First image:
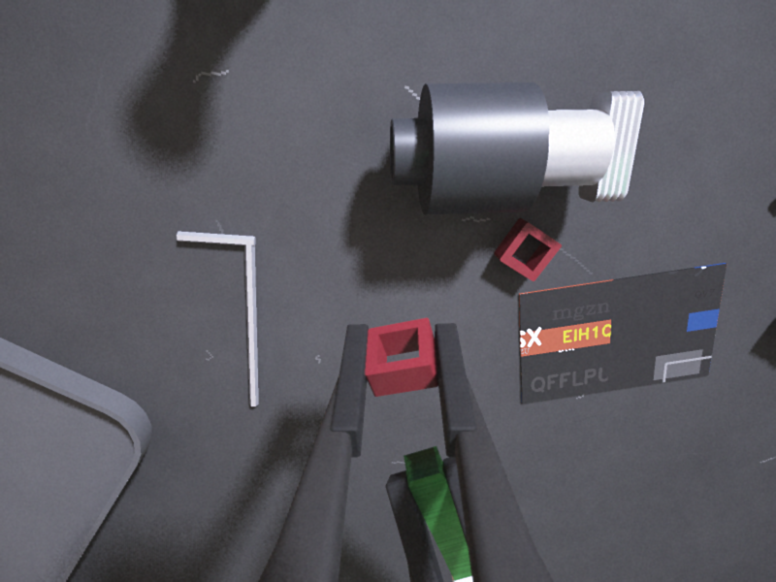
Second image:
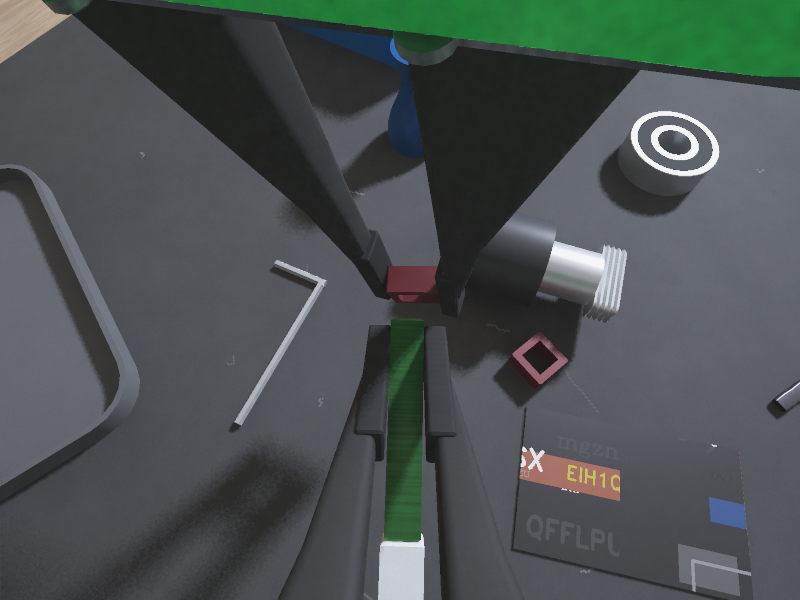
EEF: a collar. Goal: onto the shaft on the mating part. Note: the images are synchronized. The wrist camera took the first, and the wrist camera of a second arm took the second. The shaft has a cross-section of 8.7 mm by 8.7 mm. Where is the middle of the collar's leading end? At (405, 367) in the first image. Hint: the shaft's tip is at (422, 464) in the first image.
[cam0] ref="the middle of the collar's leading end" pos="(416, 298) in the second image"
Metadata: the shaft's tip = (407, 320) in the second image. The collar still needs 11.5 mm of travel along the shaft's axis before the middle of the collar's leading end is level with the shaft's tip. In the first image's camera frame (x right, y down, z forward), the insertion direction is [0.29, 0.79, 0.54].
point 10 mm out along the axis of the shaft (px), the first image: (411, 439)
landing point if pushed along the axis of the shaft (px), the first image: (416, 395)
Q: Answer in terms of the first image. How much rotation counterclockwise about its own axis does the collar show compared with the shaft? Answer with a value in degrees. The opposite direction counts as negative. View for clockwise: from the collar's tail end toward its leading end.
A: -9
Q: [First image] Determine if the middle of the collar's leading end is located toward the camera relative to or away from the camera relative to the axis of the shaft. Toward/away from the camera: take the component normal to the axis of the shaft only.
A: away
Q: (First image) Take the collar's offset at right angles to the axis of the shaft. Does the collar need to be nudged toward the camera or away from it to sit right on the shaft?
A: Toward it
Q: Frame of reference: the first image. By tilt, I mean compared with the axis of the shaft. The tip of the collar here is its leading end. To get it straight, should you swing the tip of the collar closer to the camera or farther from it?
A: closer
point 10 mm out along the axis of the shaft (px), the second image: (408, 285)
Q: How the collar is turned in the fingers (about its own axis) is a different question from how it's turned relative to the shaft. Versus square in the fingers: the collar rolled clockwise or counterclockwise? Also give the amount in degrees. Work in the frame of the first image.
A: 0 degrees
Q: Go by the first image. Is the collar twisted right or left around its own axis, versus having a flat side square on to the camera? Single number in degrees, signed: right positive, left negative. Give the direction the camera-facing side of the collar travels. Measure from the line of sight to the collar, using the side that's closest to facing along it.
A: -14
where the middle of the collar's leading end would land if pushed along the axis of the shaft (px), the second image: (415, 333)
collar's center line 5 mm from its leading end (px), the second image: (416, 283)
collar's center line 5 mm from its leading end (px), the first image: (401, 354)
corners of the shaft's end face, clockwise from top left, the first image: (405, 455), (433, 447), (439, 473), (410, 481)
